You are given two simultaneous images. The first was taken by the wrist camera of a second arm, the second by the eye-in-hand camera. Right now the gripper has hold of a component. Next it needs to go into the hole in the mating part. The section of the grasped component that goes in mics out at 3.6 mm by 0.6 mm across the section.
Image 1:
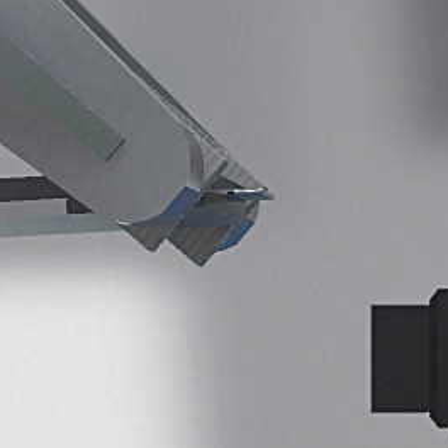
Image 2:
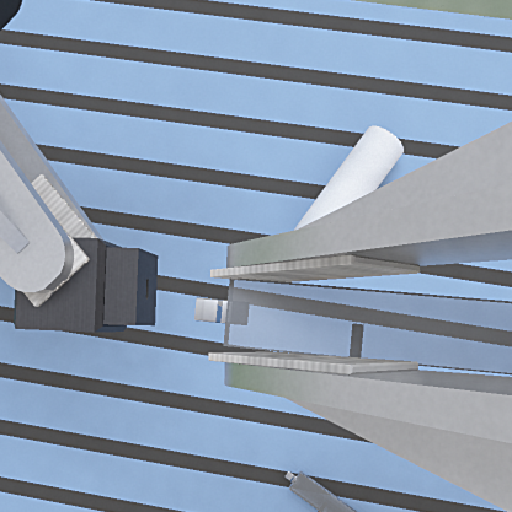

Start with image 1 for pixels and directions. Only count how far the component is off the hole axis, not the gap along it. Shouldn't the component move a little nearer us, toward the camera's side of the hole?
Yes
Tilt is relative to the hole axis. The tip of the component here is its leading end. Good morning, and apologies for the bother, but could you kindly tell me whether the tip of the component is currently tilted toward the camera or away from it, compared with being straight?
Toward
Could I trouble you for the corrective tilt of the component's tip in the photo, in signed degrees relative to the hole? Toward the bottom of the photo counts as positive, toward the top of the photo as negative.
+2.4°
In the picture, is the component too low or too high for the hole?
It's too high in the picture.
